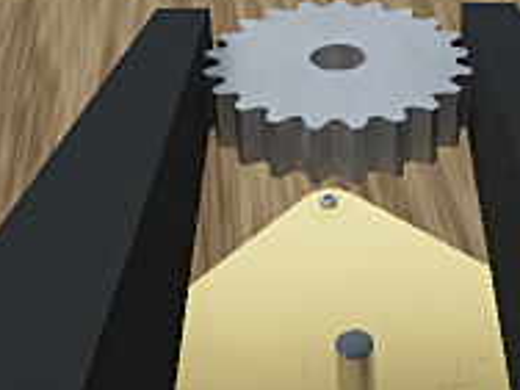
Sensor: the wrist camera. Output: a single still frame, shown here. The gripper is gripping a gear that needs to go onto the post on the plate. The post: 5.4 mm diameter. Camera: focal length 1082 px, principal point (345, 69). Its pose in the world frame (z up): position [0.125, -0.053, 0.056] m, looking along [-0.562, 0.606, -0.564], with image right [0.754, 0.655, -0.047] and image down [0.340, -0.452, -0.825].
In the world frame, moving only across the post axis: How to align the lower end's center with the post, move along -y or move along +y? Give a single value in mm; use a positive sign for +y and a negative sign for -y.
-10.2
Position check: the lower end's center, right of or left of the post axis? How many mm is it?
left, 0.1 mm
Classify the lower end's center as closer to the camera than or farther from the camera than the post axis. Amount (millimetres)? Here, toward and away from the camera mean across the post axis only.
farther, 14.1 mm
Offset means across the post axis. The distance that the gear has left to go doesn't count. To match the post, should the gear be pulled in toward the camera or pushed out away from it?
Pulled in
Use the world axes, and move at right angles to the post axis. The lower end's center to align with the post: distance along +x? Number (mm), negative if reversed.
9.7
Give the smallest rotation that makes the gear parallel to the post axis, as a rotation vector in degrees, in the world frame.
[5, 2, 0]
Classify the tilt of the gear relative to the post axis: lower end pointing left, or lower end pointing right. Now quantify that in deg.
left, 2°
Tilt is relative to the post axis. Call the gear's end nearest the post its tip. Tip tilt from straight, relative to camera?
5° toward the camera.
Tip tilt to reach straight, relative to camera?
5° away from the camera.
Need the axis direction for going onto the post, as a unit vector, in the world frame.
[0.00, 0.00, -1.00]
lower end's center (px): (338, 109)
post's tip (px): (354, 341)
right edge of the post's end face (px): (370, 340)
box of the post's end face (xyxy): [338, 329, 370, 354]
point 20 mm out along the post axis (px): (347, 233)
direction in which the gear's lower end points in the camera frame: [0.01, 0.87, 0.49]
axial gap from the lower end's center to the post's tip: 28.9 mm
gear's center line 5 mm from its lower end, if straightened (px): (337, 78)
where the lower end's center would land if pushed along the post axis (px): (349, 267)
